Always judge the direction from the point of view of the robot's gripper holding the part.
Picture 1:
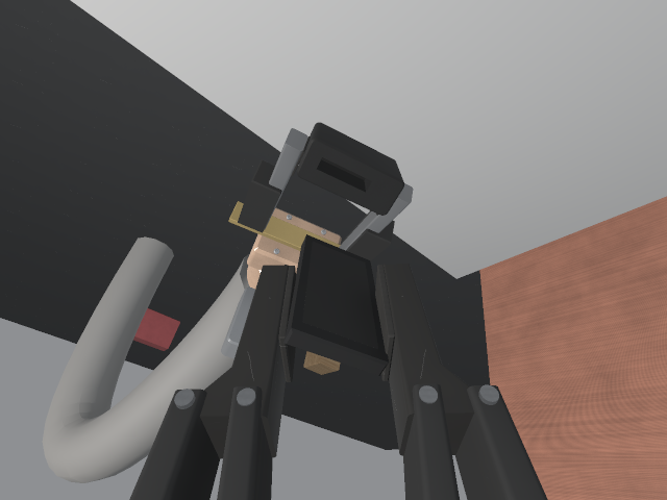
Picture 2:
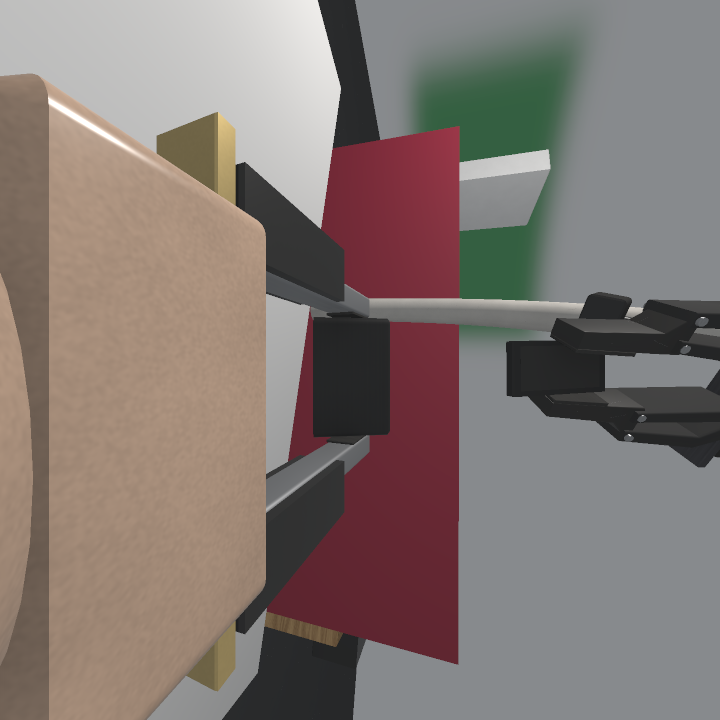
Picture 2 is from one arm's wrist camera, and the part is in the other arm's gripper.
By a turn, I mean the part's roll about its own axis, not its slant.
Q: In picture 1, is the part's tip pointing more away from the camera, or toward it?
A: away
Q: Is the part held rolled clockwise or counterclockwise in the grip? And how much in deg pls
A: clockwise, 25.3°
